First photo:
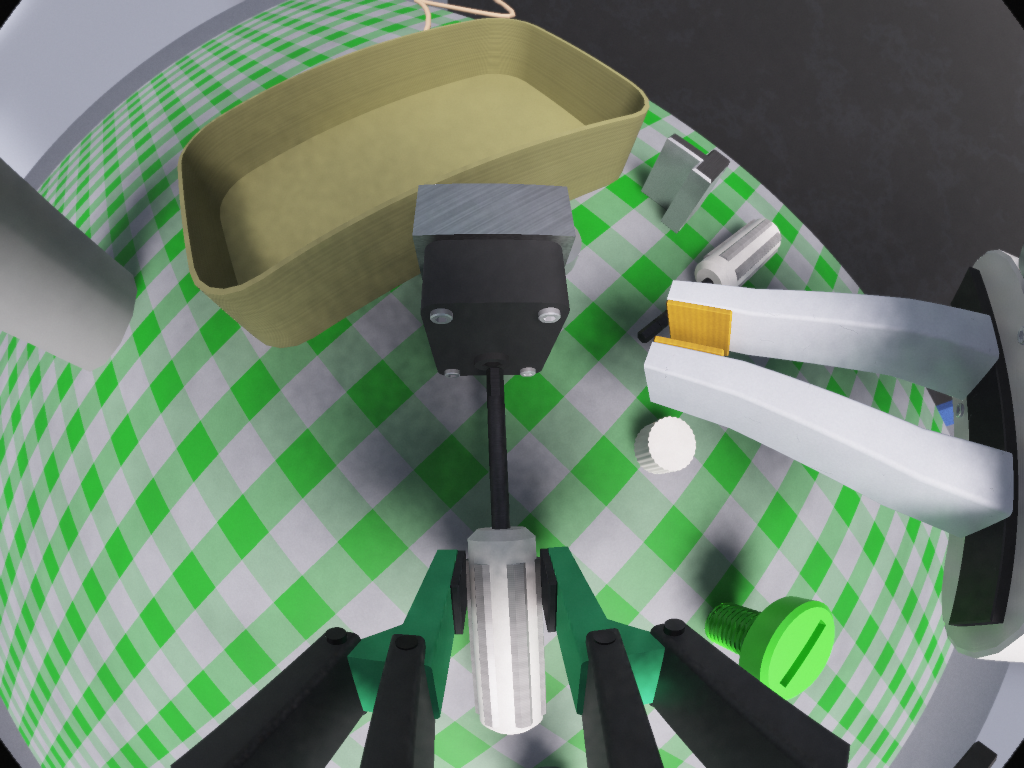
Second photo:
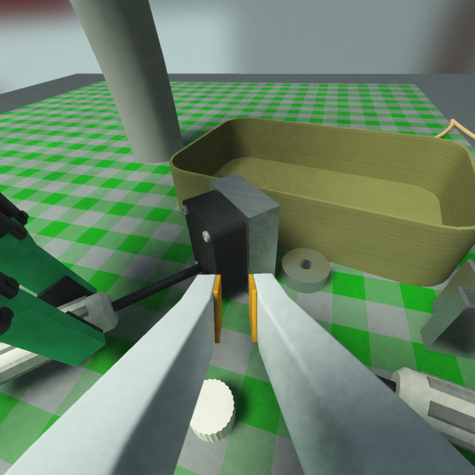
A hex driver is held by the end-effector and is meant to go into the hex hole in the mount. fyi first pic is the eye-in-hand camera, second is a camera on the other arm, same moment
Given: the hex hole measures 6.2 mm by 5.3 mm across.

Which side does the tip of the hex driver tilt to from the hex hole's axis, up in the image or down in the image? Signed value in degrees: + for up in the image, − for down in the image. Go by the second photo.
0.0
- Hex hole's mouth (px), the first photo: (492, 365)
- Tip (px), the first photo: (494, 369)
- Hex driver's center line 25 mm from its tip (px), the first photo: (497, 442)
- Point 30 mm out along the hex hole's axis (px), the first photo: (495, 453)
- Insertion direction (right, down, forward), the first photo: [-0.05, -0.96, 0.29]
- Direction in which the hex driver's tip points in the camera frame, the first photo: [-0.05, -0.96, 0.29]
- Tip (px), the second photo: (199, 267)
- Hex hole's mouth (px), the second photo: (201, 266)
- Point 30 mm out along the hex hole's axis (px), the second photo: (155, 287)
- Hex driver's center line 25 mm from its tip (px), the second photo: (161, 285)
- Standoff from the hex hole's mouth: 1.5 mm
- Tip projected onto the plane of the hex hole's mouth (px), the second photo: (201, 266)
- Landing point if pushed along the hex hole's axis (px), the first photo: (494, 364)
